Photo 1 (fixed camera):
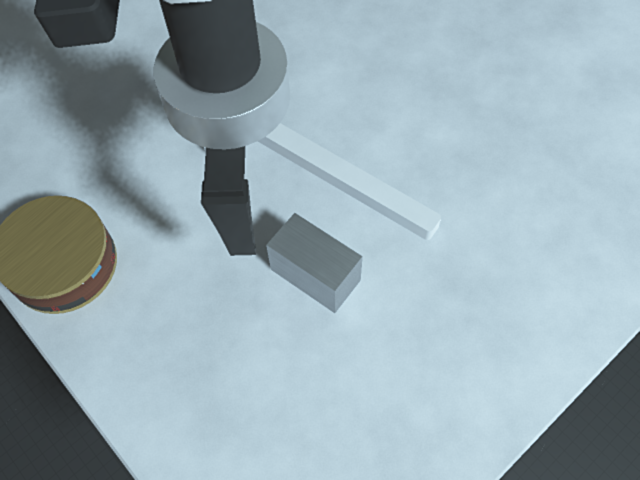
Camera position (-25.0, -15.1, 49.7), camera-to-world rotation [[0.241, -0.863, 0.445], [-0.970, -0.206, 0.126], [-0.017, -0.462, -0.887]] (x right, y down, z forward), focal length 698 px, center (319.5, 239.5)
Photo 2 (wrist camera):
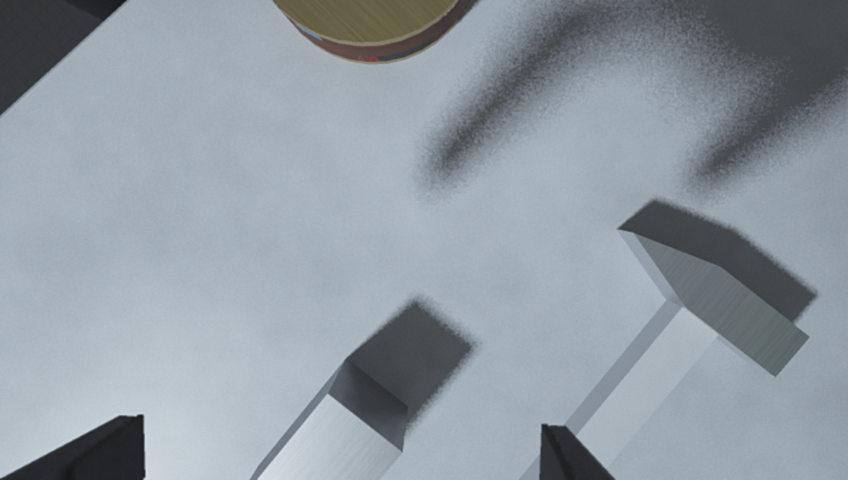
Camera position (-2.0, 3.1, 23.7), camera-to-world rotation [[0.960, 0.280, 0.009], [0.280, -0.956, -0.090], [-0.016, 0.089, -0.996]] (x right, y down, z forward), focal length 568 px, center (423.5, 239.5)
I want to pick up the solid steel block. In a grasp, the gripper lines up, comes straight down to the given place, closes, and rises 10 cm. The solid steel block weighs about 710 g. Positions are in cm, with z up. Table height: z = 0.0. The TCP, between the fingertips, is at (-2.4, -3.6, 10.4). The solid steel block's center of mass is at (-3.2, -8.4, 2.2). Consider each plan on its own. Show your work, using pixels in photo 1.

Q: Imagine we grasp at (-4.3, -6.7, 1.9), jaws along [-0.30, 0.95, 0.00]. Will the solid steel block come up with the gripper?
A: Open fingertips: (225, 276) and (352, 269)
Their height above the table: 1.9 cm
Way in: a finger hits the solid steel block at (355, 264).
Answer: No.

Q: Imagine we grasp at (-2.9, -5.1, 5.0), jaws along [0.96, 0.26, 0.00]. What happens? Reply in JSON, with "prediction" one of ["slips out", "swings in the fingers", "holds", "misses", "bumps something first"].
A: Open fingertips: (271, 177) and (270, 294)
Their height above the table: 5.0 cm
Way in: clear.
Between the pads: nothing. They close 0.7 cm short of it.
Answer: {"prediction": "misses"}

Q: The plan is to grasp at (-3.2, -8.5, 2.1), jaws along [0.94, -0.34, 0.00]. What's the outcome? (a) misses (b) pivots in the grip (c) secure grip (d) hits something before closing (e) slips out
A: Open fingertips: (280, 313) and (350, 217)
Their height above the table: 2.1 cm
Way in: clear.
The fingers overlap it by 2.2 cm from their tips.
Width at the pads: 3.4 cm
Once gripped, the pads press on it head-on.
Weight: about 710 g
Center of mass: (314, 263), 0.1 cm horizontally from the middle of where it's gripped
The pads can hold that.
Answer: c
